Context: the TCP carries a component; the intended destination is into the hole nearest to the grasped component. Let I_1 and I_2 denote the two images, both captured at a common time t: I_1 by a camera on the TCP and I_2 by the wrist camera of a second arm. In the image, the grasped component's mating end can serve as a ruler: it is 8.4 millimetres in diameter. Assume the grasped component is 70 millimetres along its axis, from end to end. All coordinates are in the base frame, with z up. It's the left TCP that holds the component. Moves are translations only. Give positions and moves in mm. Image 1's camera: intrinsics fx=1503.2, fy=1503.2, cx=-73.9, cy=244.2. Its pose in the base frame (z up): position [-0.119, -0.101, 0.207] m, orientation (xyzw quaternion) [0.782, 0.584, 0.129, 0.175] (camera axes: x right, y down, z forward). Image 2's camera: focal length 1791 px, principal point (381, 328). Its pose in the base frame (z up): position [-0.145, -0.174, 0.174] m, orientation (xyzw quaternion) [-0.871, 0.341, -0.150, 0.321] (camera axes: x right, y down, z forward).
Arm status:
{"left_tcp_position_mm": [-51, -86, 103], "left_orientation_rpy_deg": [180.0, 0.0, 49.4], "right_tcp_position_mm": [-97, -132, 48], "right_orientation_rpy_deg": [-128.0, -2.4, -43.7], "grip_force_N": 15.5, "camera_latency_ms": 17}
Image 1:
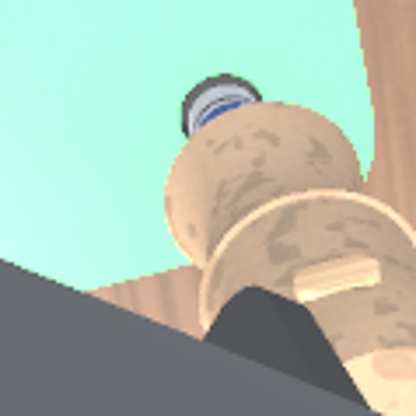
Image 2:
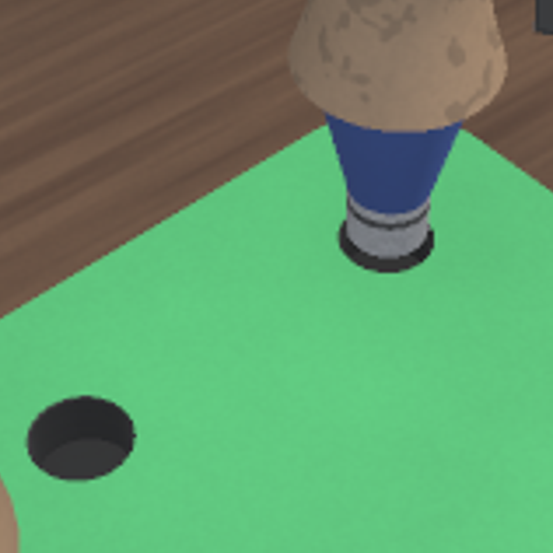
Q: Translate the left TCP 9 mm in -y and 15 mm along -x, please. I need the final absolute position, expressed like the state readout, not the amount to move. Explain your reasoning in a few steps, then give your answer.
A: Now at [-51, -86, 103]
Move by [-15, -9, 0]
x: -51 - 15 = -66
y: -86 - 9 = -95
z: 103 + 0 = 103
Answer: [-66, -95, 103]

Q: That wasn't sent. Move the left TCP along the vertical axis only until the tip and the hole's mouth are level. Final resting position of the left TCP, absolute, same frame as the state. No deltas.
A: [-51, -86, 102]

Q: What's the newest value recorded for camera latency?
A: 17 ms
